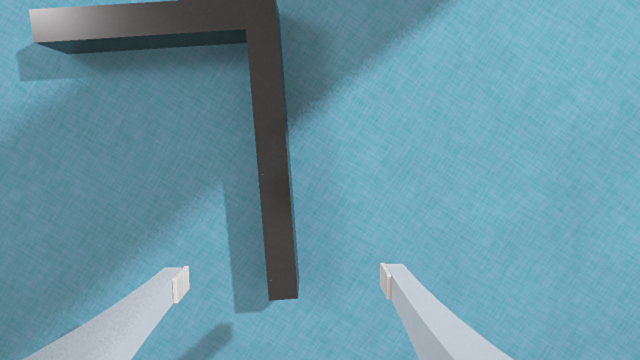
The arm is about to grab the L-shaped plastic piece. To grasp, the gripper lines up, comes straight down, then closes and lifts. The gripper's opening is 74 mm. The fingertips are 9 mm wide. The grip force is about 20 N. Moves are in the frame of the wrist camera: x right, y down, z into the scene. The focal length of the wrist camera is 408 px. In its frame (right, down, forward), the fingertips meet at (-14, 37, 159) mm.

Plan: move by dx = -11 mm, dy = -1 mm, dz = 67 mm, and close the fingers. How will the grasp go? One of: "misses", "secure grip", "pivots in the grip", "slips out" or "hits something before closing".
misses

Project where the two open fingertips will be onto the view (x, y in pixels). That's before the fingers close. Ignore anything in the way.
(208, 245) and (341, 243)

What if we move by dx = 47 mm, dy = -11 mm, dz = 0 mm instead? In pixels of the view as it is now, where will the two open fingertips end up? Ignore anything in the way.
(311, 249) and (501, 246)

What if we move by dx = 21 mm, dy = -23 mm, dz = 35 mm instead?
(258, 210) and (414, 208)

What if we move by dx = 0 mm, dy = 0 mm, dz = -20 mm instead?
(170, 291) and (388, 287)

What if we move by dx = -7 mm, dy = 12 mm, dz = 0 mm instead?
(172, 306) and (363, 303)

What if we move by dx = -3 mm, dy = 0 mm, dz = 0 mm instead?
(180, 277) and (371, 274)

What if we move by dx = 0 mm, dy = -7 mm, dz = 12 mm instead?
(198, 254) and (375, 251)

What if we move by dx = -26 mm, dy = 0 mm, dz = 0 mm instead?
(122, 277) and (313, 274)
